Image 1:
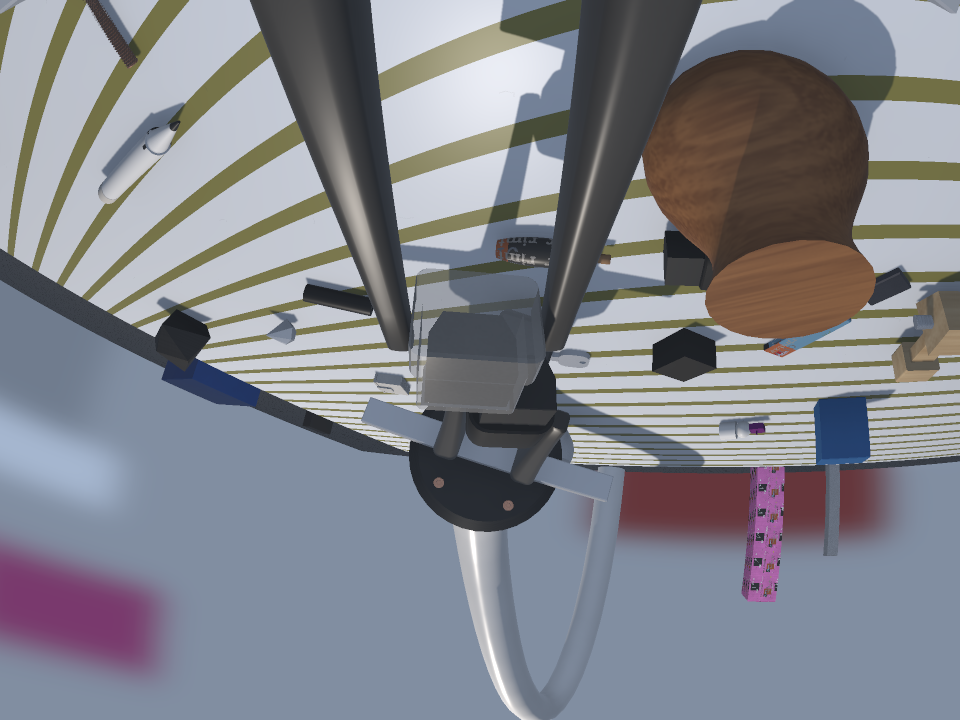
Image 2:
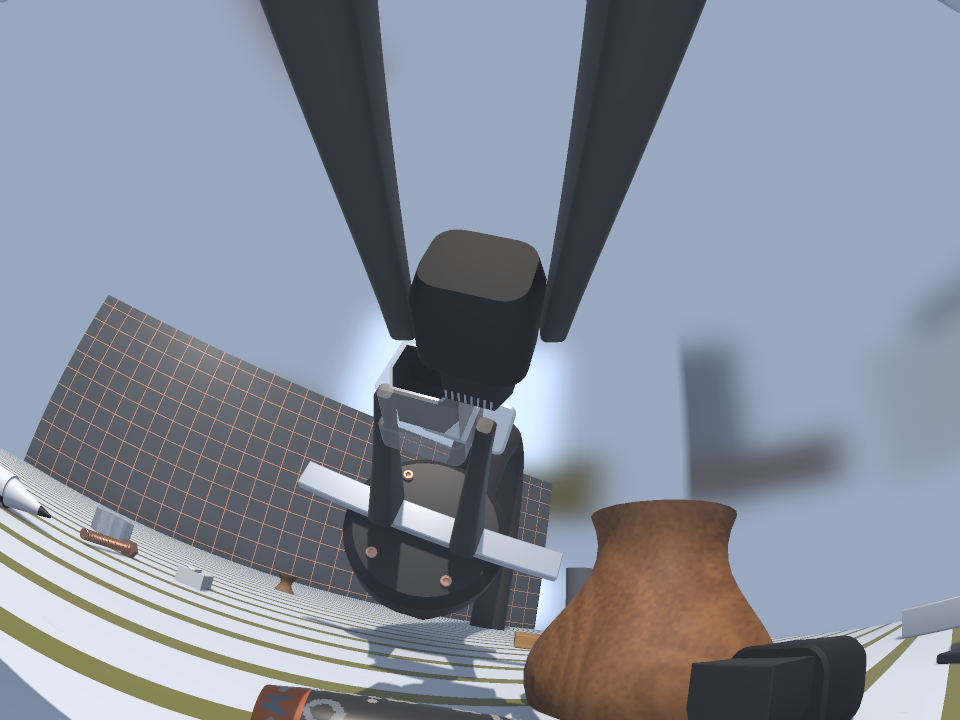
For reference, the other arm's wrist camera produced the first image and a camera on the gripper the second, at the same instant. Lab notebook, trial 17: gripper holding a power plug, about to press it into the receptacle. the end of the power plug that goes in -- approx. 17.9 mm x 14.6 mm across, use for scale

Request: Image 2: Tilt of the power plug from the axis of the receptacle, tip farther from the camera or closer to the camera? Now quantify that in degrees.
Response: farther, 9.6°
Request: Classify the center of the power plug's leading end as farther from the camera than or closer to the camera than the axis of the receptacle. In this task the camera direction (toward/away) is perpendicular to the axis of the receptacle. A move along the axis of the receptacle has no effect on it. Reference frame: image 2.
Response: closer
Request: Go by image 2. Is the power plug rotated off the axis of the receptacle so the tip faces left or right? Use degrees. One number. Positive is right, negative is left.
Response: 0.9
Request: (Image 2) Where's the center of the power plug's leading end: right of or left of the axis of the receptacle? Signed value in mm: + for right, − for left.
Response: 12
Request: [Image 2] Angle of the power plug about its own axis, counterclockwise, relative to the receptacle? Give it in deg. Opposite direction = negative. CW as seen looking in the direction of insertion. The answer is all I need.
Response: 0.7
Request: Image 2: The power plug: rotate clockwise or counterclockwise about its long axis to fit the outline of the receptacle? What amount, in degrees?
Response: clockwise, 0.7°
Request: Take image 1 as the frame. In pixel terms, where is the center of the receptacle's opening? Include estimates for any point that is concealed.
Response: (465, 376)
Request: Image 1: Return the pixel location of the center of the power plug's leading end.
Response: (520, 380)
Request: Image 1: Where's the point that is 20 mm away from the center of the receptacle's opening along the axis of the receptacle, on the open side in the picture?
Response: (458, 414)
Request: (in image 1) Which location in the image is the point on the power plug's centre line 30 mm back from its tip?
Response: (504, 416)
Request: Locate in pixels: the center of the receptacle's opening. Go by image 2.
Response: (427, 371)
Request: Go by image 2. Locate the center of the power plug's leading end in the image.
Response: (477, 379)
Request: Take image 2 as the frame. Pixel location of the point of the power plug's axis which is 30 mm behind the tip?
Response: (478, 290)
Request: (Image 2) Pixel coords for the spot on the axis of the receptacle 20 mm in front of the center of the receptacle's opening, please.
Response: (421, 309)
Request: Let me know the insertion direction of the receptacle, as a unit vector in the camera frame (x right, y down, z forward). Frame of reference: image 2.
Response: [-0.01, 0.71, 0.71]
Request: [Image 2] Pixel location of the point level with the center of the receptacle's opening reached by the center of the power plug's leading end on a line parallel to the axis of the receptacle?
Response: (477, 389)
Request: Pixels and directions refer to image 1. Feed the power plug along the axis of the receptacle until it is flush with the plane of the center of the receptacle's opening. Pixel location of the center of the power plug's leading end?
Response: (523, 373)
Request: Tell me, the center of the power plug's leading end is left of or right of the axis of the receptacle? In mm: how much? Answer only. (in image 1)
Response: right, 13 mm
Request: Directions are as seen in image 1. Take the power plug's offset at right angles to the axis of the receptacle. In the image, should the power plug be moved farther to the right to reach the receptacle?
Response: No
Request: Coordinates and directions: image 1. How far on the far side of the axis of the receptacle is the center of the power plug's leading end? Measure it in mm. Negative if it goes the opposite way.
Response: 5
